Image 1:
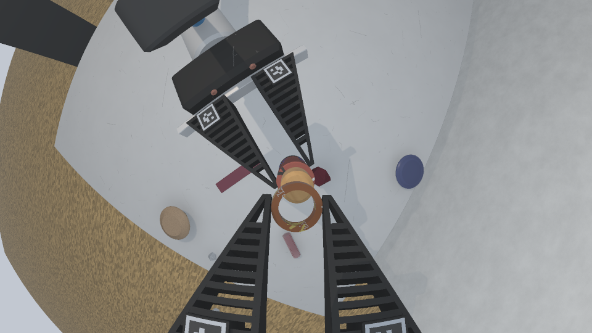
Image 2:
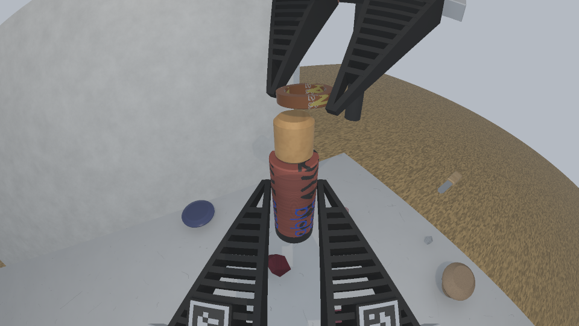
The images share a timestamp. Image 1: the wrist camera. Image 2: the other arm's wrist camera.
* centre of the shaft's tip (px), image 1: x=297, y=188
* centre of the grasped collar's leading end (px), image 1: x=296, y=205
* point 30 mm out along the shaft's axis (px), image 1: x=301, y=205
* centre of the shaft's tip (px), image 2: x=293, y=115
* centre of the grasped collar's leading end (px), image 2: x=305, y=100
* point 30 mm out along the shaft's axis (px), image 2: x=293, y=42
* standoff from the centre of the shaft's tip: 4.8 mm
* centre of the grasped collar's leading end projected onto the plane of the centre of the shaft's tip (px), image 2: x=305, y=110
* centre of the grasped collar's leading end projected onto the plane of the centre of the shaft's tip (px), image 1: x=295, y=202
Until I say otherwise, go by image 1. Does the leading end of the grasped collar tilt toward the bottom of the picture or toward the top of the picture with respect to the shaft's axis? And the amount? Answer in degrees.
0 deg
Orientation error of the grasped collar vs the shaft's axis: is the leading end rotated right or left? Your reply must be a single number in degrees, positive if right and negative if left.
-4
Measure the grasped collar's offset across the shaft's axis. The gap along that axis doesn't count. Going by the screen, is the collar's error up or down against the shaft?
The error is down on the screen.
